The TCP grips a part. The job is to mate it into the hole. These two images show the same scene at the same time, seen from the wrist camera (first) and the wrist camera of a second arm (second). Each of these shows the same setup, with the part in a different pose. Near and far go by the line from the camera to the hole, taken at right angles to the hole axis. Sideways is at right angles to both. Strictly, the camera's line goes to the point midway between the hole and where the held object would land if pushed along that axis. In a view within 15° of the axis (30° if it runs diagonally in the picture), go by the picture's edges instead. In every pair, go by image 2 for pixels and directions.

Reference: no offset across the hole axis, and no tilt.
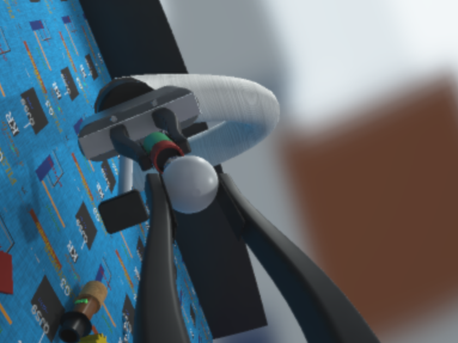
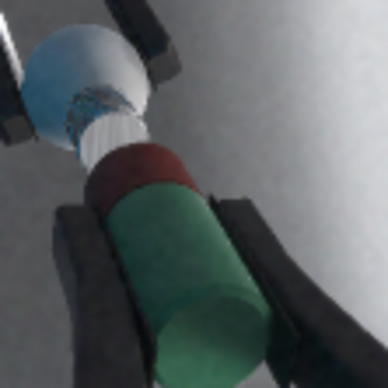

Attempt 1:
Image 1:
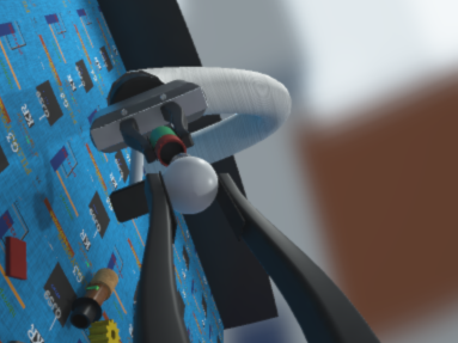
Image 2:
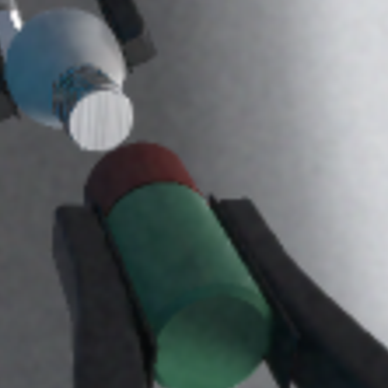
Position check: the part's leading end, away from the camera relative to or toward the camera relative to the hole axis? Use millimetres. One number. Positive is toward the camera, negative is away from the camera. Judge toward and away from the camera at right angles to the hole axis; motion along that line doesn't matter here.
-1.5
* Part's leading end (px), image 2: (101, 121)
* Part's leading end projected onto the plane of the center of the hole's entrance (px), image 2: (139, 198)
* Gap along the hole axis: 29.7 mm

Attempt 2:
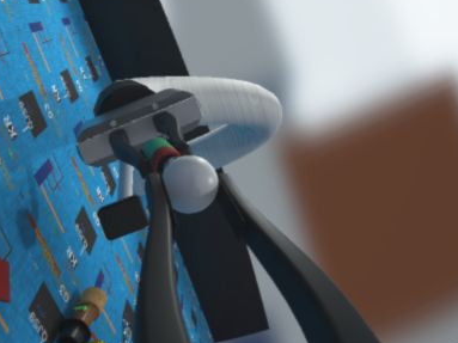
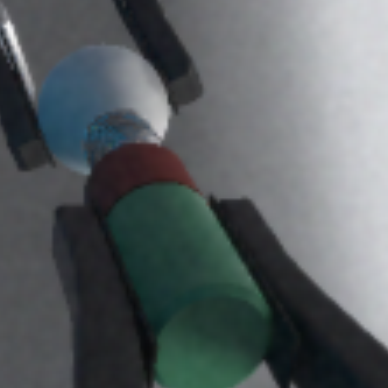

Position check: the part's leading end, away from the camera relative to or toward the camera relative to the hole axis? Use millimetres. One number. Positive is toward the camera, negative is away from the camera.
-1.4
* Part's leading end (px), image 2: (135, 173)
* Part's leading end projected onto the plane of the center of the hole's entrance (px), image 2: (146, 194)
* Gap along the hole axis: 7.3 mm

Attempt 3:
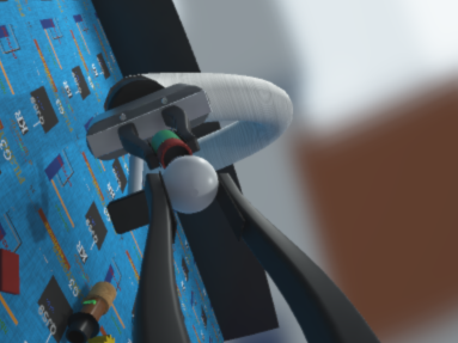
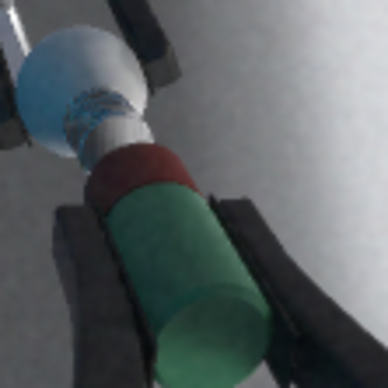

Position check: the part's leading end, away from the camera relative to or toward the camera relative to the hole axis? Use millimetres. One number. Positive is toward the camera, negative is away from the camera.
2.3
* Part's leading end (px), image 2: (116, 149)
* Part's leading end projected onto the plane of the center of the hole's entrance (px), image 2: (130, 177)
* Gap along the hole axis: 10.0 mm

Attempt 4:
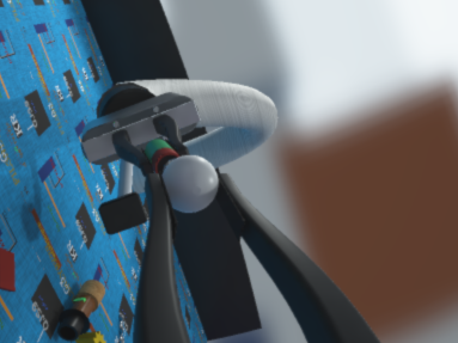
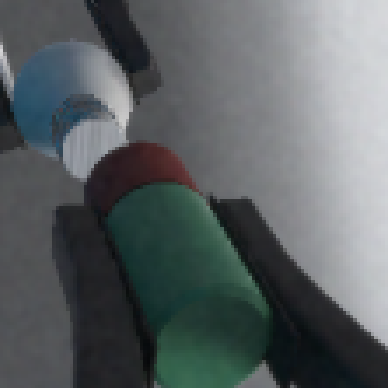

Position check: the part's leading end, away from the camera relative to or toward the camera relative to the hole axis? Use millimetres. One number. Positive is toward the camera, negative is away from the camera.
-4.9
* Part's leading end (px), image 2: (94, 150)
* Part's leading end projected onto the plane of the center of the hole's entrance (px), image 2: (128, 226)
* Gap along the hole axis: 27.8 mm

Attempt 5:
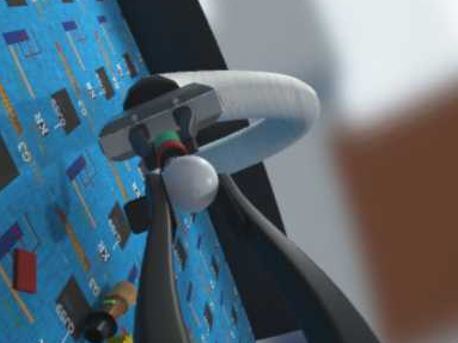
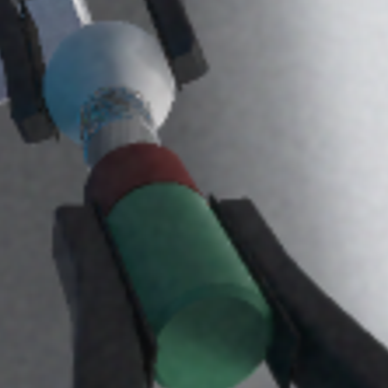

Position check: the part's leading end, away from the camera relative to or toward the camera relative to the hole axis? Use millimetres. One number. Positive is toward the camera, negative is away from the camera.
1.3
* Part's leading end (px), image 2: (122, 152)
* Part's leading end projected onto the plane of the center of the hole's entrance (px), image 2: (136, 181)
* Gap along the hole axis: 10.3 mm
